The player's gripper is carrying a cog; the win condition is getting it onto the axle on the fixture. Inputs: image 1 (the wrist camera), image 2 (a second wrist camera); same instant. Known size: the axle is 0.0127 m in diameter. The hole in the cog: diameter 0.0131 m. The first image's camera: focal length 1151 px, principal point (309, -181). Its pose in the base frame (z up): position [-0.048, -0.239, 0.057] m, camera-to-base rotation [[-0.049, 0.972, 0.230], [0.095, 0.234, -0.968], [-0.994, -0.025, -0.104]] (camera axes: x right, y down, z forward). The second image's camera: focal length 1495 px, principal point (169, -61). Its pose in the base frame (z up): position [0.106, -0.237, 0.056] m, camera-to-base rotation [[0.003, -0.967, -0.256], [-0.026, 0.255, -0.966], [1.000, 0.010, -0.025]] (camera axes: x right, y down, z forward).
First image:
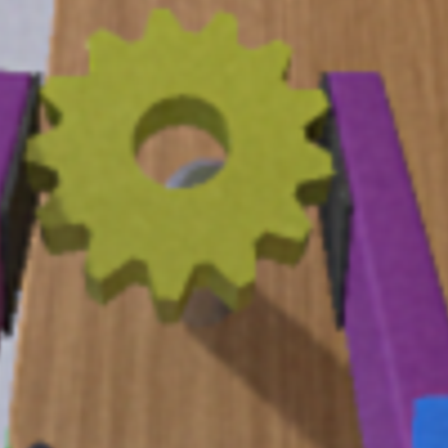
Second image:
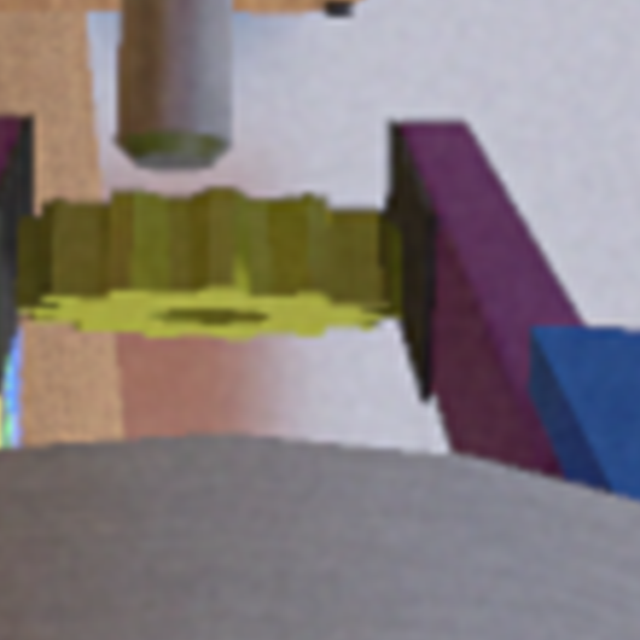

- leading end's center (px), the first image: (181, 170)
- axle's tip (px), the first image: (208, 194)
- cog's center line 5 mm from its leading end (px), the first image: (181, 155)
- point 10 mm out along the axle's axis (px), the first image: (210, 165)
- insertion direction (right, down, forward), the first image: [-0.10, 0.65, 0.76]
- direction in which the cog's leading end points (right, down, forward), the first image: [-0.10, 0.65, 0.76]
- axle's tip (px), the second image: (173, 163)
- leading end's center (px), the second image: (208, 225)
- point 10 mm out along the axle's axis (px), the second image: (171, 257)
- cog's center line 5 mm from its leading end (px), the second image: (208, 273)
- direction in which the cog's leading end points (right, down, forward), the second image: [0.02, -0.93, 0.36]
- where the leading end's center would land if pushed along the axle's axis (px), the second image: (209, 165)
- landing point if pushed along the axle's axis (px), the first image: (180, 189)

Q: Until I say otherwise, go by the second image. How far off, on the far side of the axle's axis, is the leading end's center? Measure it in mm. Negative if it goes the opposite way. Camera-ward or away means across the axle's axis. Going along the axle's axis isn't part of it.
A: 0.8
